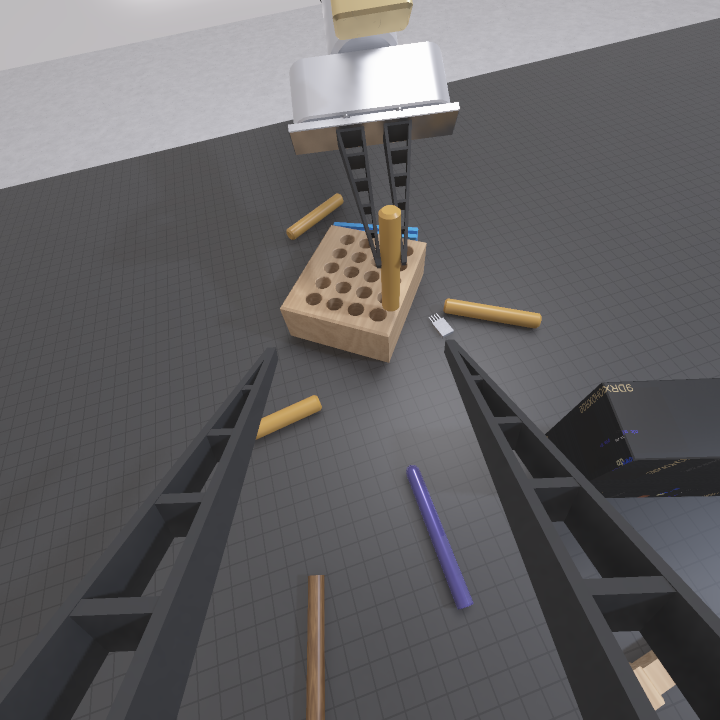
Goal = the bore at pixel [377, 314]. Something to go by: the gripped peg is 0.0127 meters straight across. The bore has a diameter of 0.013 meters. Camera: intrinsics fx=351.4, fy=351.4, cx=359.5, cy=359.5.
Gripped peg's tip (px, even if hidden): (390, 306)
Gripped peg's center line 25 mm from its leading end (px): (390, 281)
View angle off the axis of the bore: 39°
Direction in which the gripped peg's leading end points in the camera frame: [0.08, 0.56, 0.82]
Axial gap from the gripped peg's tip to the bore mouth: 8 mm
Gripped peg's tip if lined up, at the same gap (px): (377, 307)
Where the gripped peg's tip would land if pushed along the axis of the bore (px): (390, 313)
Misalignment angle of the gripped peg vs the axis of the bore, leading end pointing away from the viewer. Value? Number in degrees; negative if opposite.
-3
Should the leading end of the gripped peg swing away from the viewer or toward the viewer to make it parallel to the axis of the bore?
Away
